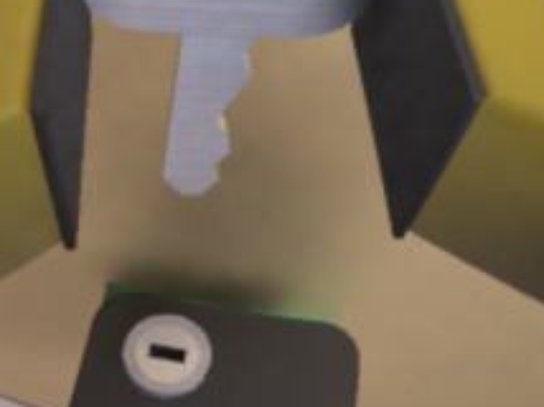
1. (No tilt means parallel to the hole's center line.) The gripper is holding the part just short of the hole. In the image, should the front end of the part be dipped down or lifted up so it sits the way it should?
up
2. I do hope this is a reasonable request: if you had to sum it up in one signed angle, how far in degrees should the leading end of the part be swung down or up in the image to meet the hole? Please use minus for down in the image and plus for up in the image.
+10°
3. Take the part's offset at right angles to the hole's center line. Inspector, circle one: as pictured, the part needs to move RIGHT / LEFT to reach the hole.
Right
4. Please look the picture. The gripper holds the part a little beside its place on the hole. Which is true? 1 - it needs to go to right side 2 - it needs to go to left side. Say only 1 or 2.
1
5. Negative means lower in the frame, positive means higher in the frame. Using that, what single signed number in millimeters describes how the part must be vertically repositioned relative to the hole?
+1.1 mm
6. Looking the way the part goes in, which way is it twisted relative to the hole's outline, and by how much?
Counterclockwise, 11°
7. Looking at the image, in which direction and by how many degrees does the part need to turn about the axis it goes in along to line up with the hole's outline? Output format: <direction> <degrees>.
clockwise 11
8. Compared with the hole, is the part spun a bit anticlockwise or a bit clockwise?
anticlockwise
